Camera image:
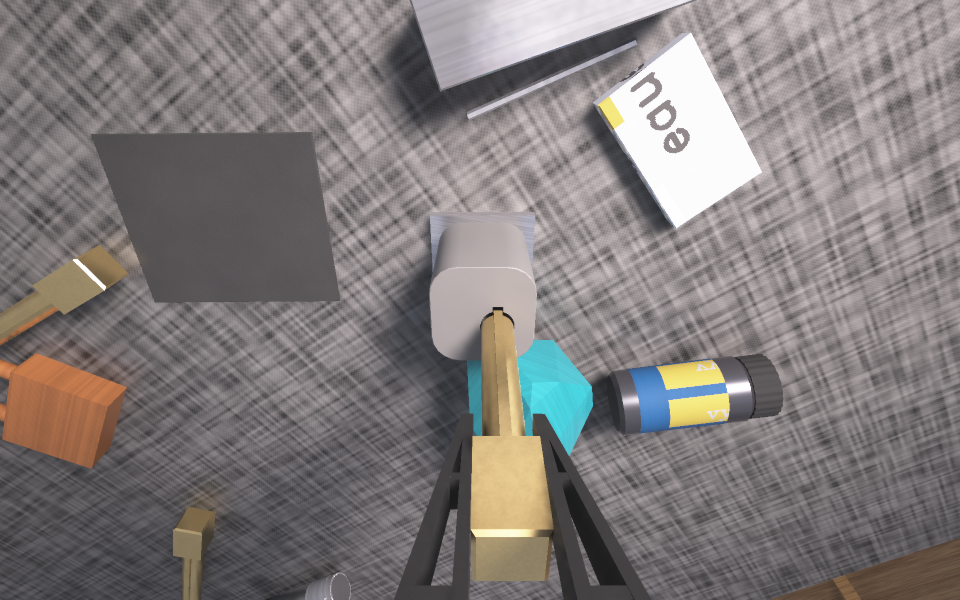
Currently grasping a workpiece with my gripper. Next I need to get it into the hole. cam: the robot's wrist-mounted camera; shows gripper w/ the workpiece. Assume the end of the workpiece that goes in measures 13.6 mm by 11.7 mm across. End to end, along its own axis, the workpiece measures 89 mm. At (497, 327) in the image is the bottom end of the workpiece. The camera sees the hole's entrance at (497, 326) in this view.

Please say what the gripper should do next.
It's lined up and straight, so guide it straight in.

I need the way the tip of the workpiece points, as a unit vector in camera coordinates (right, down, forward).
[0.00, -0.48, 0.88]

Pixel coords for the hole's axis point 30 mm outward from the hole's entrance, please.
(500, 377)

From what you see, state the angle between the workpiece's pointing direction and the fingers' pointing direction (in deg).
14 degrees

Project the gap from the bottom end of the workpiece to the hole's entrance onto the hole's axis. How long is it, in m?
0.0011 m

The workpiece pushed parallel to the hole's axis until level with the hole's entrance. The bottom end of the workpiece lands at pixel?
(497, 326)

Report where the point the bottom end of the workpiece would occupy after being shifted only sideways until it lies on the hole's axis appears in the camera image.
(497, 327)

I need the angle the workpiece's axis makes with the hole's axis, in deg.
0 degrees
